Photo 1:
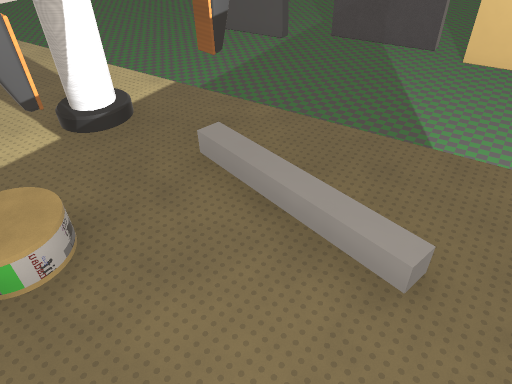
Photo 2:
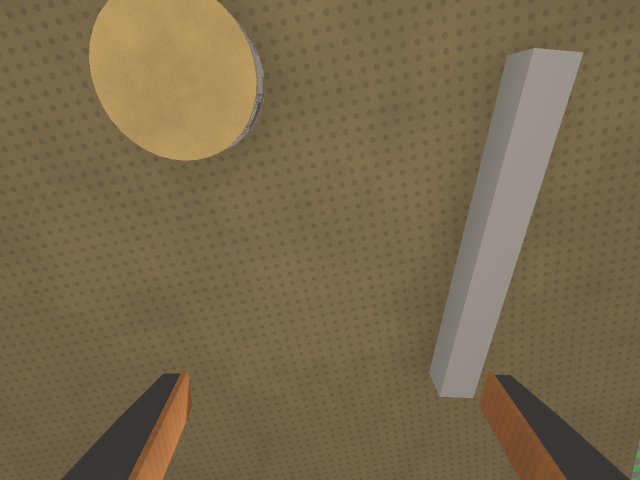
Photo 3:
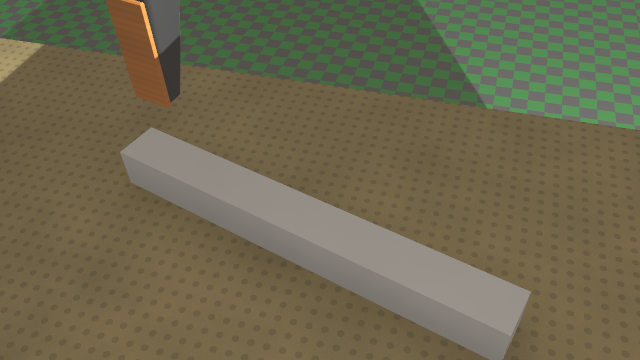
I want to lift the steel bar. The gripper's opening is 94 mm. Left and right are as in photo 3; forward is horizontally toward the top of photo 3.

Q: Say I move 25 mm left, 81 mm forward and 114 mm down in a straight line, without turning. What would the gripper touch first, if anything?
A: Nothing
